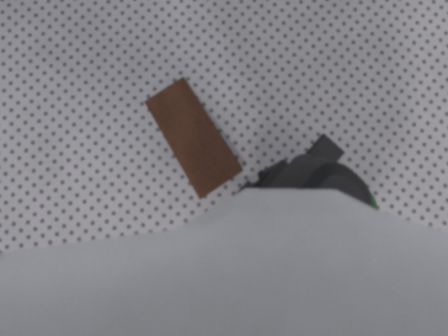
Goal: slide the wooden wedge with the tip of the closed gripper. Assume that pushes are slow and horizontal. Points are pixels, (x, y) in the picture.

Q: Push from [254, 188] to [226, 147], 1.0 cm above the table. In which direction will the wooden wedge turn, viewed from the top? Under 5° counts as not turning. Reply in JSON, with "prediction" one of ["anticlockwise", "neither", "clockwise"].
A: {"prediction": "anticlockwise"}
